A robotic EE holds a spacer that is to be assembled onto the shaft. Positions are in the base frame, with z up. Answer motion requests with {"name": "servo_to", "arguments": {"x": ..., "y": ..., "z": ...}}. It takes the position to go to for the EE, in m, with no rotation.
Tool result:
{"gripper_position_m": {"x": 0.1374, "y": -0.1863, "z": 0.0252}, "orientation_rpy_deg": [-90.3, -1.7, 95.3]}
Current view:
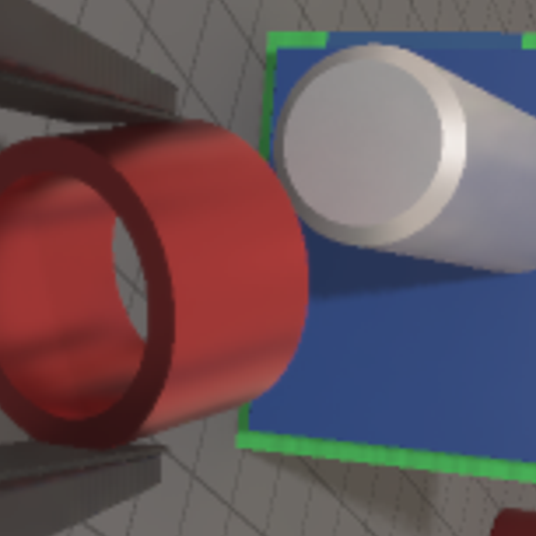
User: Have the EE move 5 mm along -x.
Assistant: {"name": "servo_to", "arguments": {"x": 0.1324, "y": -0.1863, "z": 0.0252}}
